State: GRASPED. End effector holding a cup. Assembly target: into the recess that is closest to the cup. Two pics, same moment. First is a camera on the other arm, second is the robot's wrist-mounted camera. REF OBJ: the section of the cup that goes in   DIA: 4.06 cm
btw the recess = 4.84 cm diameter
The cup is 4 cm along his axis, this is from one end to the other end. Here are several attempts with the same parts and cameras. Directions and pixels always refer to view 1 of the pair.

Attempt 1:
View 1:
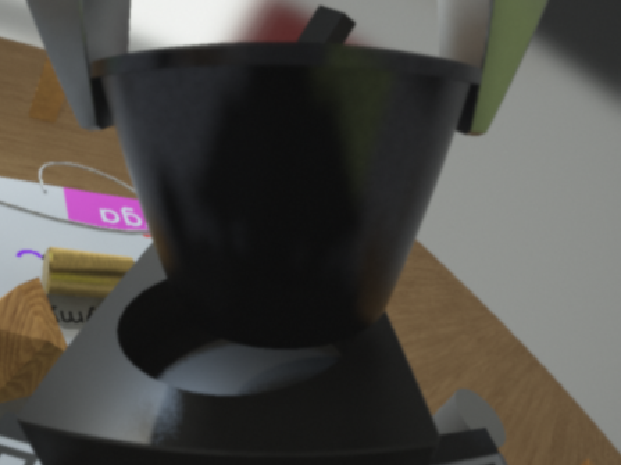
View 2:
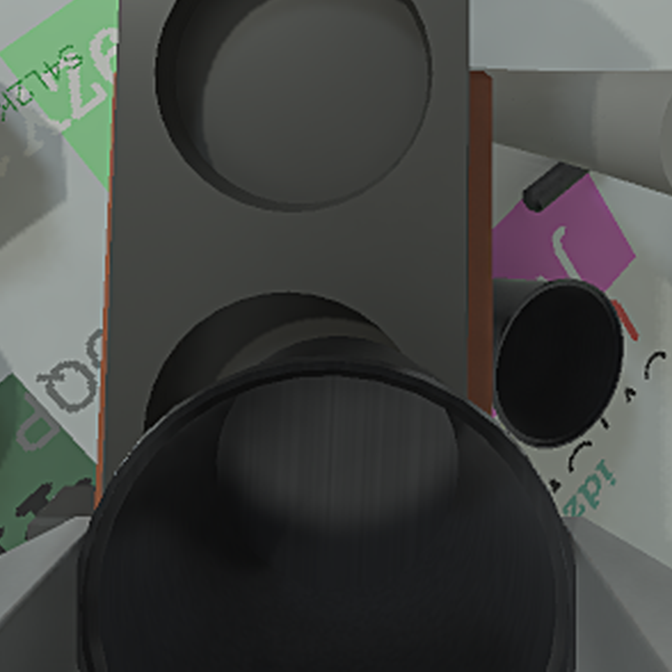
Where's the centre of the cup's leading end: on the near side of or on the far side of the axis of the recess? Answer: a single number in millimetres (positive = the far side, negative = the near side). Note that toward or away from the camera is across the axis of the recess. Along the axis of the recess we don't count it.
-1.6
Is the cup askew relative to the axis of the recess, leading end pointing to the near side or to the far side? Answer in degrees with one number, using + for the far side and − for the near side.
4
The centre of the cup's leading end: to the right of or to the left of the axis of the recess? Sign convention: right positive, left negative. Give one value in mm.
9.1
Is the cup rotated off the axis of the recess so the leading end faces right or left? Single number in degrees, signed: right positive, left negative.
-1

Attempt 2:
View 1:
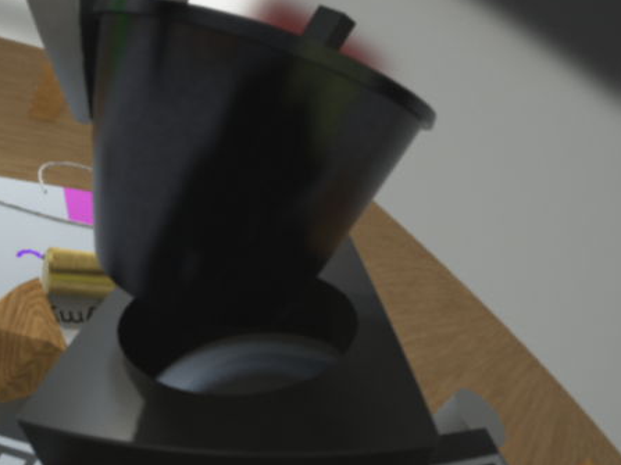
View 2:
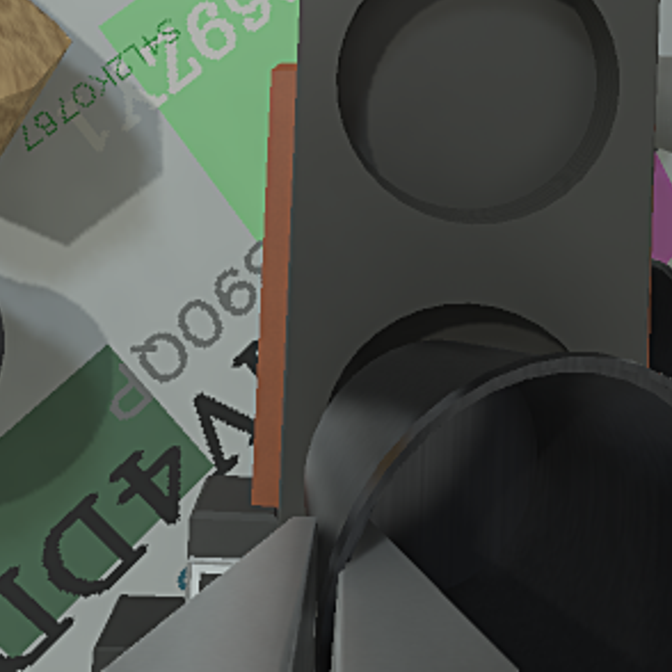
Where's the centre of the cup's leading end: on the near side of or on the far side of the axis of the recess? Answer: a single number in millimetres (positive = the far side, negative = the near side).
1.9
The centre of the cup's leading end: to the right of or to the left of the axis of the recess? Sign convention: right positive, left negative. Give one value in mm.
-6.7
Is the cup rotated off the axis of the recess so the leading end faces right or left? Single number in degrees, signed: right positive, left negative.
-19

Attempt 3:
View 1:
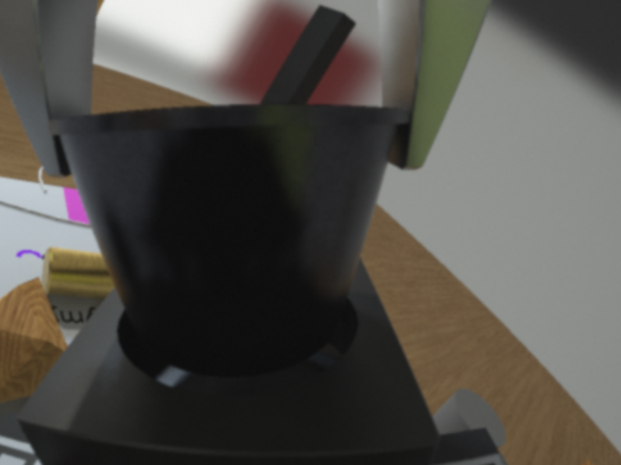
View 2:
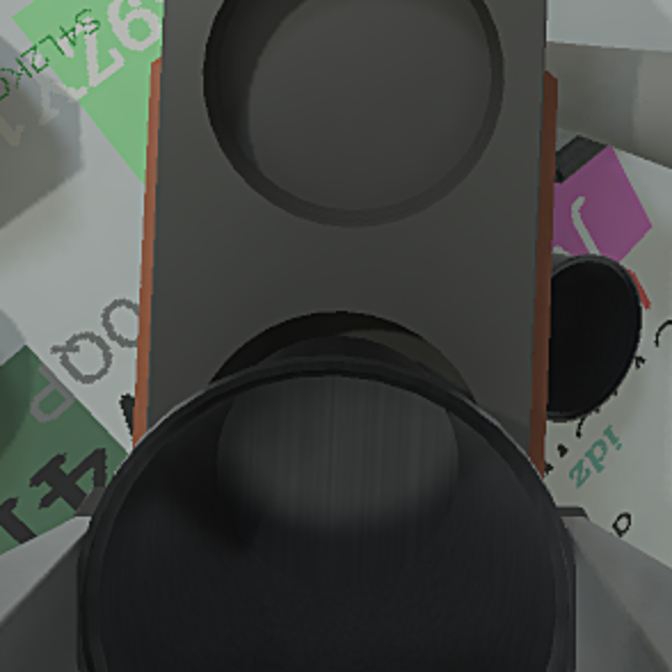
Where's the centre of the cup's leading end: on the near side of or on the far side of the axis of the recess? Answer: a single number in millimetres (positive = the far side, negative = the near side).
0.0
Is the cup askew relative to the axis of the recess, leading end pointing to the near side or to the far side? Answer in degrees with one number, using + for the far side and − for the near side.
0
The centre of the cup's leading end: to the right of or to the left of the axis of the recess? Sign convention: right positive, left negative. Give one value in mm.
0.0
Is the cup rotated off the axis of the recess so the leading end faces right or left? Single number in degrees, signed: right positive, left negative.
0
